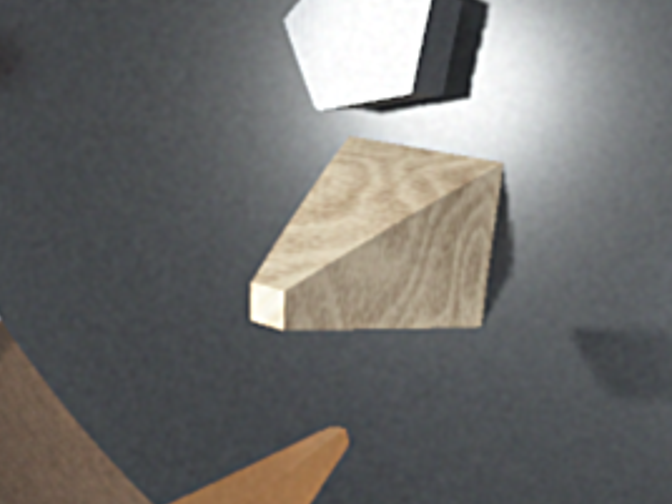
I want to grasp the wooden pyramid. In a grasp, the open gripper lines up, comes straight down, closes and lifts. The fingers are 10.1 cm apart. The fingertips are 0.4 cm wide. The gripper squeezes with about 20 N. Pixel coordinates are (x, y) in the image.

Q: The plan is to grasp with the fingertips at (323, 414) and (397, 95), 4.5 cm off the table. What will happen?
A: It's held firmly, and lifts cleanly.
